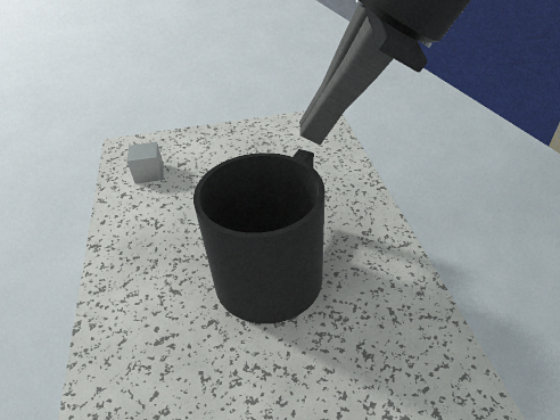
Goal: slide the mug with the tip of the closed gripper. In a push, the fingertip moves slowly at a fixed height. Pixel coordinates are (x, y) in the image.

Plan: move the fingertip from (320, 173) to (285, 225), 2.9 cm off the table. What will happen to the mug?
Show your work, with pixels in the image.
In the image, it goes mostly down.
The center of mass is at (269, 239). Projected to the push's height, it's at (270, 244).
The push's line passes through the center of mass.
Pushing down, through the center of mass, slides it with almost no turn.
Answer: It slides along with almost no turn.
